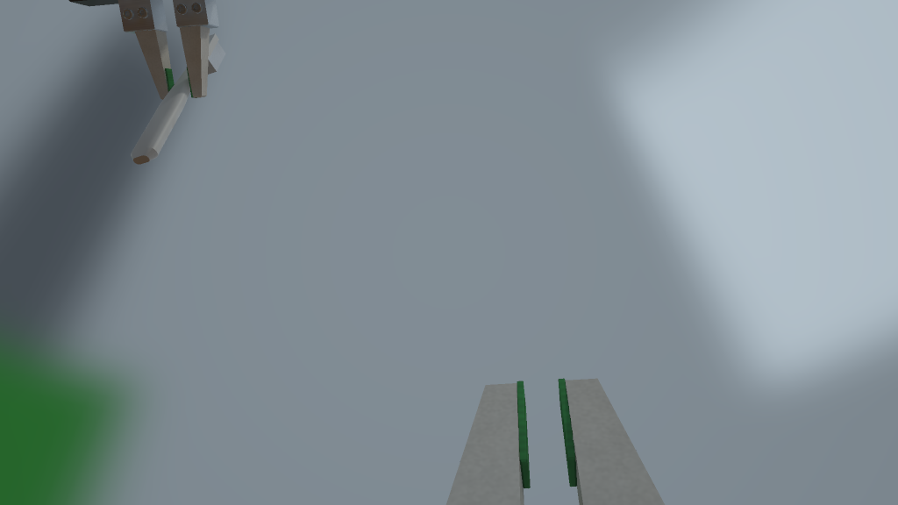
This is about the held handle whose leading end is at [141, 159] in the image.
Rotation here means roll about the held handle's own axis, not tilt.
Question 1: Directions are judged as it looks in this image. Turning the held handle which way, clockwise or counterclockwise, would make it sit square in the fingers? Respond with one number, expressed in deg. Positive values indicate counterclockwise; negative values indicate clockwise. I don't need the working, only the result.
-14.0
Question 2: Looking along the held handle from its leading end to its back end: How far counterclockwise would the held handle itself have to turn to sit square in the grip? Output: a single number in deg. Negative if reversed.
-14.0
